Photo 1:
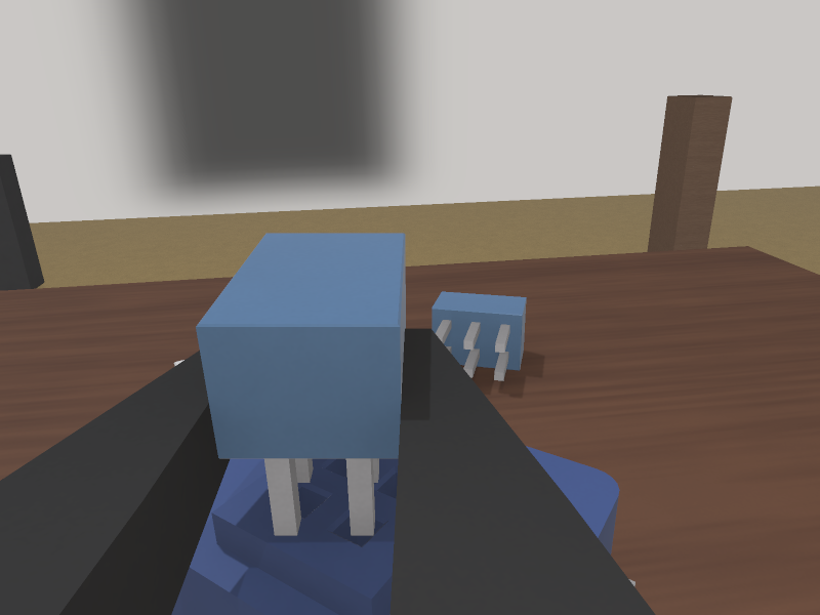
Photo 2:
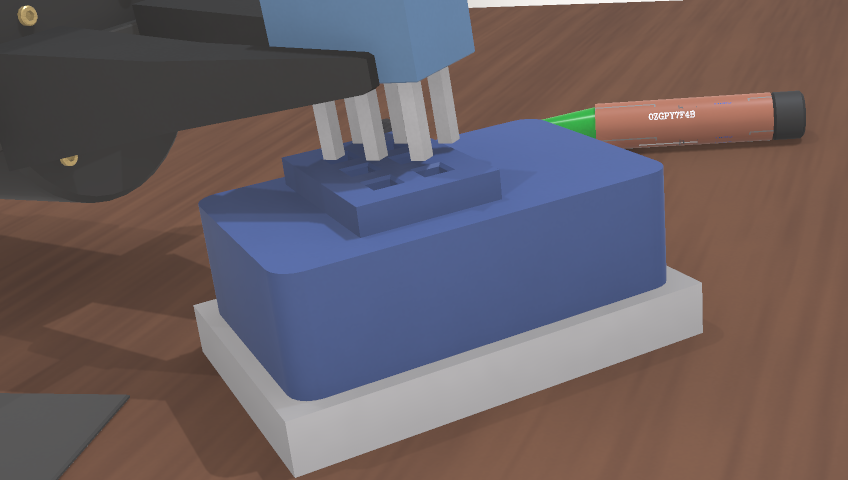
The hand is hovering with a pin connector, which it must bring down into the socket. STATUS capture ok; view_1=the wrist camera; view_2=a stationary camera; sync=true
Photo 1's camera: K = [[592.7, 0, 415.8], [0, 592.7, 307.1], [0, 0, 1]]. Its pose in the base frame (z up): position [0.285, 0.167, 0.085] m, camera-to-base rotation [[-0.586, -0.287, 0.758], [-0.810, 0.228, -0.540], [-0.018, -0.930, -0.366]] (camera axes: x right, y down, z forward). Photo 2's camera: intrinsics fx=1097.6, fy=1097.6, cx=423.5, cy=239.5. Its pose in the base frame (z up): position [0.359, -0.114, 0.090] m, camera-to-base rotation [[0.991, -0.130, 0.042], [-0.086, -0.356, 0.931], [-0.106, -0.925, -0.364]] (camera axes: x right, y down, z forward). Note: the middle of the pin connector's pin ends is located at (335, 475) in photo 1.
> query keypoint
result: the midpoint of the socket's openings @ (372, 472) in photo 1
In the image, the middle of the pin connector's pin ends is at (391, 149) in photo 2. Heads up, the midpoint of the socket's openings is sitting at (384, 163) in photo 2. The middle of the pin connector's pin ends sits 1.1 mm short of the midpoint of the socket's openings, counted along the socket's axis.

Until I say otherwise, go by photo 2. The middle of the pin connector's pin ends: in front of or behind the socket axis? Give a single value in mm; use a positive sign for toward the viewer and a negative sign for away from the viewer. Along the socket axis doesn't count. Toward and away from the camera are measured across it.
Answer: -6.6
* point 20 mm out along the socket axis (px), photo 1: (367, 375)
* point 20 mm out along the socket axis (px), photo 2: (373, 75)
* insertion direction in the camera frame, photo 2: [0.11, 0.93, 0.36]
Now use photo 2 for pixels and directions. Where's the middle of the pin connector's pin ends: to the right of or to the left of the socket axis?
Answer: right
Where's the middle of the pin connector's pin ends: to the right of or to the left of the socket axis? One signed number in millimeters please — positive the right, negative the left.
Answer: +1.9
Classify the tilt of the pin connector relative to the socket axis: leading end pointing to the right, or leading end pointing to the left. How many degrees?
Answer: 3° right
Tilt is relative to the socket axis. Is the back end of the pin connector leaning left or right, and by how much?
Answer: Left, 3°
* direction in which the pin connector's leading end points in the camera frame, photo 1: [0.00, 0.91, 0.42]
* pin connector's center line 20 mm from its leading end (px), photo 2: (375, 63)
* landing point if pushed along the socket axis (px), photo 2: (391, 153)
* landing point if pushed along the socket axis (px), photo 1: (335, 480)
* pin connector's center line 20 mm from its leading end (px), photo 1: (328, 379)
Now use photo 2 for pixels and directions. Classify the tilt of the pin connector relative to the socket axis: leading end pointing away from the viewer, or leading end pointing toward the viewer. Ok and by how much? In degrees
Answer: 1° toward
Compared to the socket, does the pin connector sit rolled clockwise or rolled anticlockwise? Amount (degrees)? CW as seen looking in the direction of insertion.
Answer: 33° anticlockwise
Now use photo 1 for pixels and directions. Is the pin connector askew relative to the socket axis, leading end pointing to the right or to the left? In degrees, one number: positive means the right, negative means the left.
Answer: -1
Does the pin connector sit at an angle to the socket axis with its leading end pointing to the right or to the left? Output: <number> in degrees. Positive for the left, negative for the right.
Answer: +1
